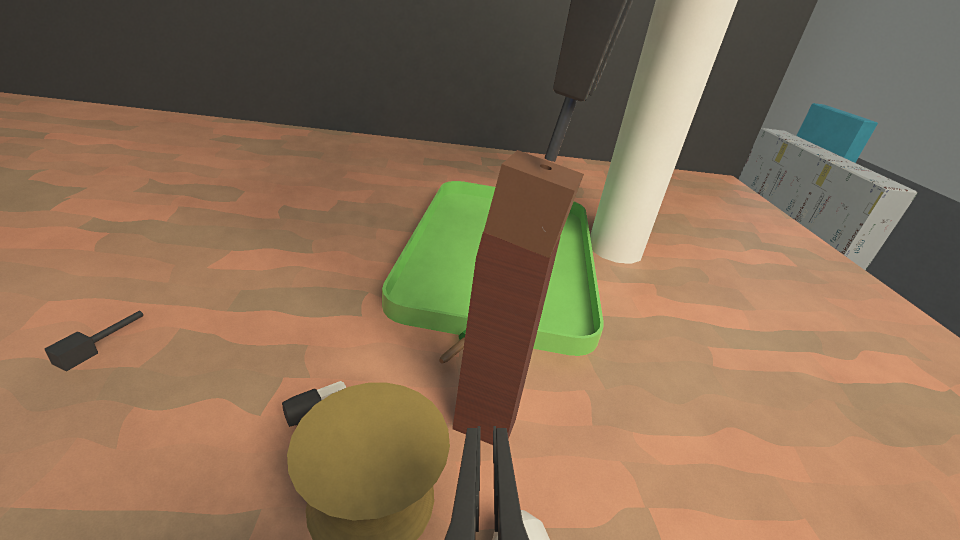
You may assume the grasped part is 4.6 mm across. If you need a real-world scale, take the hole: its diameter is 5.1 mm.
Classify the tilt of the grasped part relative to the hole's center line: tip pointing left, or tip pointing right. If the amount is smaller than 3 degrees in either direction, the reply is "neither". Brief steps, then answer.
Tip at [549, 159]
20 mm back along its center line: [568, 108]
If it were straight, that would be at [566, 108]
The difference has a component of 1.1 px right
At about 2.71 px/mm, that's 1.1 / 2.71 = 0.4 mm
Its tail end leans asin(0.4 / 20) = 1° that way, so its tip points left
Answer: neither
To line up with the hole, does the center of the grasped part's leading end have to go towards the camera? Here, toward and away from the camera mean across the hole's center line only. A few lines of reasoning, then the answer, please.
Tip at [549, 159], hole at [545, 167]
Gap along the axis ≈ 5.3 mm
Pushed straight in, it lands at [545, 172]
Its miss has a component of 4.6 px towards the camera
Scale that way ≈ 0.85 px/mm
Offset = 4.6 / 0.85 = 5.4 mm
Answer: No
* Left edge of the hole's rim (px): [540, 165]
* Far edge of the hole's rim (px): [546, 165]
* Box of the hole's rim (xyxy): [540, 164, 551, 169]
